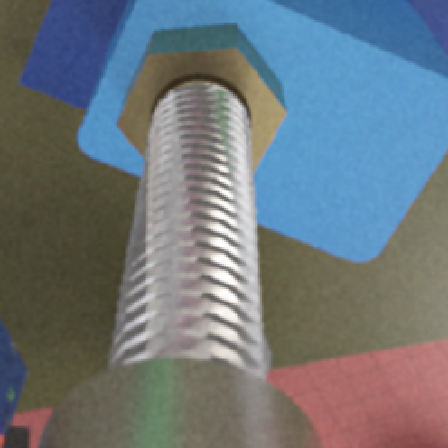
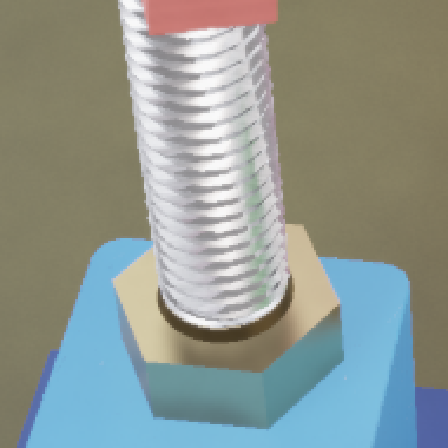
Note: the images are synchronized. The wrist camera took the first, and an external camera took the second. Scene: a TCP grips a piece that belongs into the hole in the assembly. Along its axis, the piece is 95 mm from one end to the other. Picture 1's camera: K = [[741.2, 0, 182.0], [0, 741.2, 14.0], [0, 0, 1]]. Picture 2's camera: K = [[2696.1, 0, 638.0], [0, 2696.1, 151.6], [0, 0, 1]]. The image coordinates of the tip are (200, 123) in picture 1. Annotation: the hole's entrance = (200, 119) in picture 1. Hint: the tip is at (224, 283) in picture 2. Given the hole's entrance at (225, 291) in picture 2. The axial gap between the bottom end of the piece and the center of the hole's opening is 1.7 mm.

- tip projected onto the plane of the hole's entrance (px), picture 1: (200, 119)
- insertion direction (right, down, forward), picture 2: [-0.03, 0.71, 0.70]
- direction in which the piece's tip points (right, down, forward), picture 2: [-0.03, 0.71, 0.70]
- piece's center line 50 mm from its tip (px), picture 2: (195, 40)
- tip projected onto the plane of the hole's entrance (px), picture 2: (225, 291)
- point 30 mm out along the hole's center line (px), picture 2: (208, 151)
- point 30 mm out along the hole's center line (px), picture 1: (195, 207)
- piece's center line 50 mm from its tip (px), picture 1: (190, 300)

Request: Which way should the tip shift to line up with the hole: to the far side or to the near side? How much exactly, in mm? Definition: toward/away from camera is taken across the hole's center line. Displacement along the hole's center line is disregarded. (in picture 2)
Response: 0.0 mm
